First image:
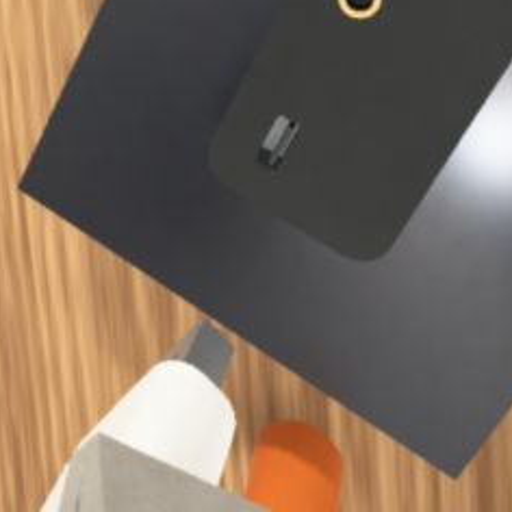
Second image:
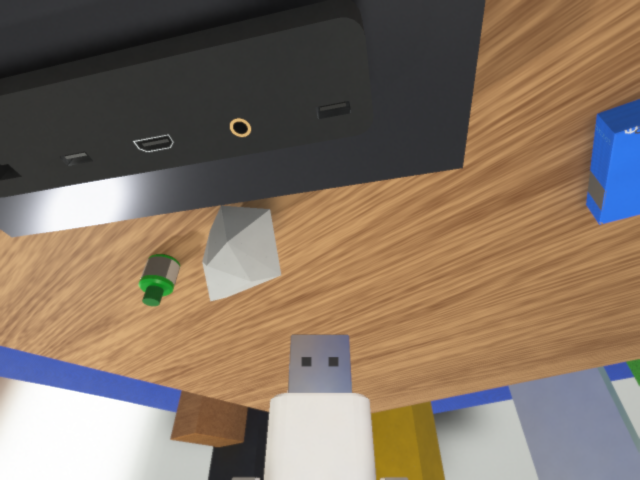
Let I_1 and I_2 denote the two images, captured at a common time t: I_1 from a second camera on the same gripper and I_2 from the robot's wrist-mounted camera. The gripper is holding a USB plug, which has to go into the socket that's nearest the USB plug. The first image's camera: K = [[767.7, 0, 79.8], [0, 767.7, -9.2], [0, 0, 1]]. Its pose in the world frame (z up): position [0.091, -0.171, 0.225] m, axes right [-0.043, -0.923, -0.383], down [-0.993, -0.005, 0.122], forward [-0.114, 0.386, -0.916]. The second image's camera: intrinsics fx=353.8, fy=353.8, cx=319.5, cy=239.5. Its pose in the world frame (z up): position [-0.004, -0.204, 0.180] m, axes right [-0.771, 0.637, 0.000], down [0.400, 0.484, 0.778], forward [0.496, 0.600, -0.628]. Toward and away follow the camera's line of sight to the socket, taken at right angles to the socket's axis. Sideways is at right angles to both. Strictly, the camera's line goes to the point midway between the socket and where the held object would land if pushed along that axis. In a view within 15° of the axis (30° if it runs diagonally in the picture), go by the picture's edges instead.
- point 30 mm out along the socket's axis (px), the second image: (335, 162)

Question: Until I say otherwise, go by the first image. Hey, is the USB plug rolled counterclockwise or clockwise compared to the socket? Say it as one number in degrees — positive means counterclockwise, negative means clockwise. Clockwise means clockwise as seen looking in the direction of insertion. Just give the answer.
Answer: -12

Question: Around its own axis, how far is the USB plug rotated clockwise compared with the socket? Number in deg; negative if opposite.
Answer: 12

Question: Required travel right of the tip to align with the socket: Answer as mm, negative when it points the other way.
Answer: -2
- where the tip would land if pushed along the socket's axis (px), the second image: (319, 109)
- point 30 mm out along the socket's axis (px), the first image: (251, 196)
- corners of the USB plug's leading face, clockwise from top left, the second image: (290, 334), (349, 334), (347, 342), (292, 342)

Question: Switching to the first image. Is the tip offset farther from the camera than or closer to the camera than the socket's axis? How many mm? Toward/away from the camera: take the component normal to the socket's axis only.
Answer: 5 mm closer

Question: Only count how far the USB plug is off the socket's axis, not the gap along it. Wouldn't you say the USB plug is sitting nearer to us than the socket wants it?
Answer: Yes
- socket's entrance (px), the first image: (276, 145)
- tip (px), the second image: (319, 338)
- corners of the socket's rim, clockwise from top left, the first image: (279, 114), (301, 127), (273, 174), (252, 162)
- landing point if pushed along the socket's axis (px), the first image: (292, 130)
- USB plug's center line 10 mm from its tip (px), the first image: (159, 423)
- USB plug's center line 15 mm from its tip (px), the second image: (319, 416)
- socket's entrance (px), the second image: (333, 110)
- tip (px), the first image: (186, 364)
